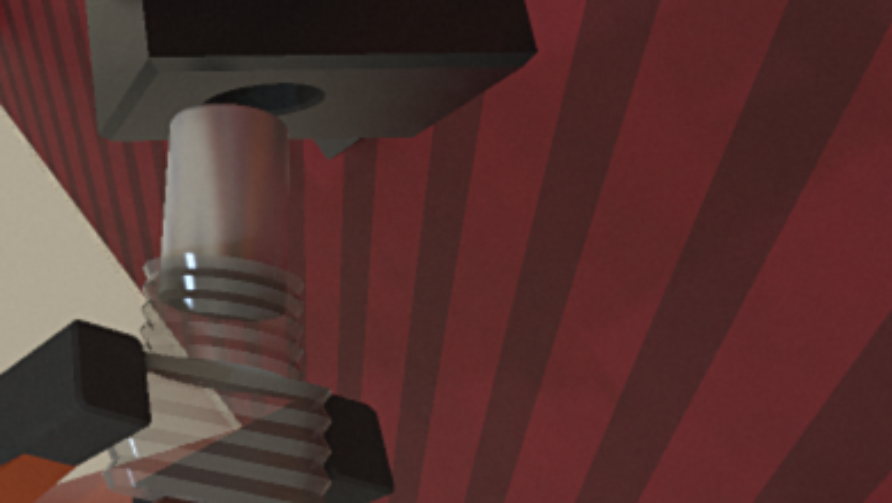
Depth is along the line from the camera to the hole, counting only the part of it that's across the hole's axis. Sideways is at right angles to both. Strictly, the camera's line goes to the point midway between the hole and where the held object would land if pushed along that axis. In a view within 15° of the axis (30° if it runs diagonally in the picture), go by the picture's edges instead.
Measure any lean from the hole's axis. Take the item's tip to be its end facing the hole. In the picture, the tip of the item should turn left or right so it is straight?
left
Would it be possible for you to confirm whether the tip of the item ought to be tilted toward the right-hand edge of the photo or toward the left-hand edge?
It ought to be tilted toward the left-hand edge.
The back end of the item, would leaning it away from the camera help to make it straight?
Yes
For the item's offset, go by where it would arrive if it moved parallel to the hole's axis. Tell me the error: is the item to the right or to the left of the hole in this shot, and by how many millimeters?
To the left, 4.3 millimeters
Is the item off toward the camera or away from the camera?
toward the camera
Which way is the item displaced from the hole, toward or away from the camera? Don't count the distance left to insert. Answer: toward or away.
toward
